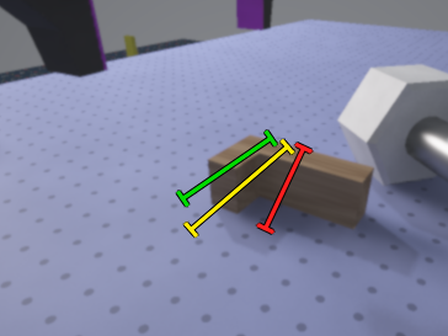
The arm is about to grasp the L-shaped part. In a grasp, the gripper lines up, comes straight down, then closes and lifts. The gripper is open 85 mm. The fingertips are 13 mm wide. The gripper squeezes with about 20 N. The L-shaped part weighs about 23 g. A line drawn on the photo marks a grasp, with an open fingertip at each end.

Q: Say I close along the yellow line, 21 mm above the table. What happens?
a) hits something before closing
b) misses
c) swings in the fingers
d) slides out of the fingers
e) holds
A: e
